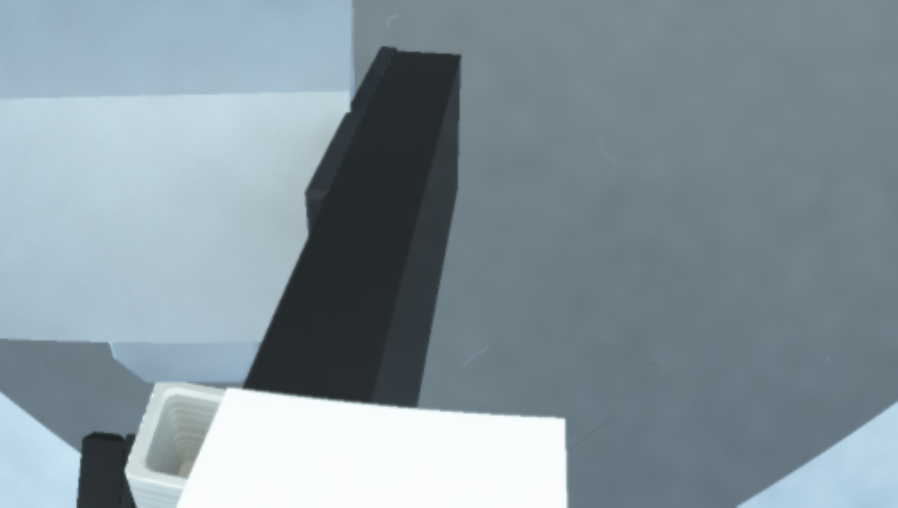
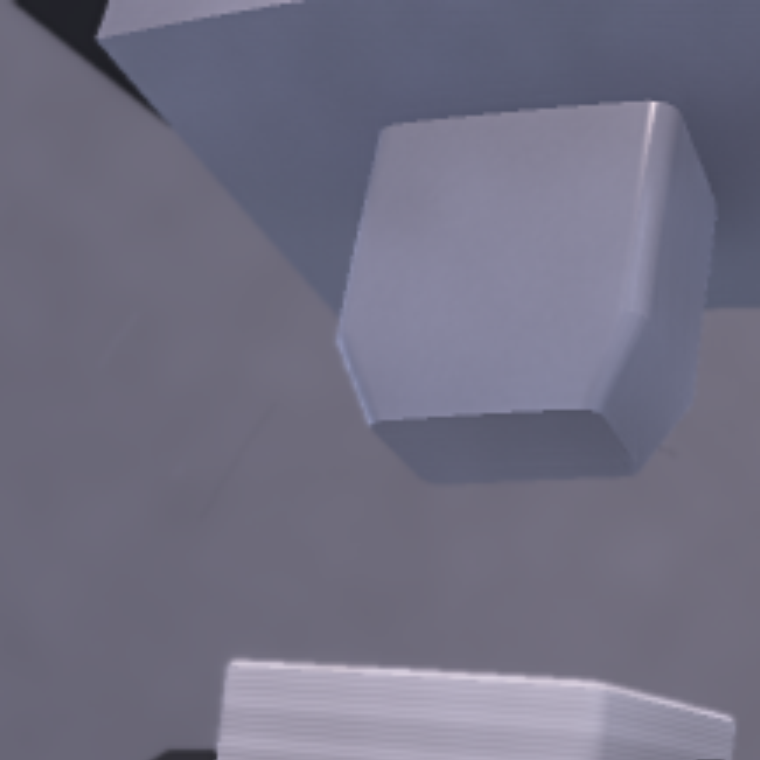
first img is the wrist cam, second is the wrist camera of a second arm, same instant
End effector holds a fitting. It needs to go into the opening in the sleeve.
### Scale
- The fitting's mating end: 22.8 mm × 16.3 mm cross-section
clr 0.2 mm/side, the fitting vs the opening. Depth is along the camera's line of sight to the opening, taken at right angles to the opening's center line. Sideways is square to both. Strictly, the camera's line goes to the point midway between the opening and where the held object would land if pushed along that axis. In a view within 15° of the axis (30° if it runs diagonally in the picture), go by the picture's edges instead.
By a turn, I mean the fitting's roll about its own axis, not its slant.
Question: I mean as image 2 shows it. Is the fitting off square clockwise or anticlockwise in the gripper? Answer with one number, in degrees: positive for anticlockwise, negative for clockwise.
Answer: -12.0
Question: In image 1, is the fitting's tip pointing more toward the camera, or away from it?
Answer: away
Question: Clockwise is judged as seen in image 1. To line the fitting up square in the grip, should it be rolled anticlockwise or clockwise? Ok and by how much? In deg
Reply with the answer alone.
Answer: clockwise, 12.0°
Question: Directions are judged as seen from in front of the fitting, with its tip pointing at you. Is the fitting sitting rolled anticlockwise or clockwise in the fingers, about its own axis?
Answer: clockwise
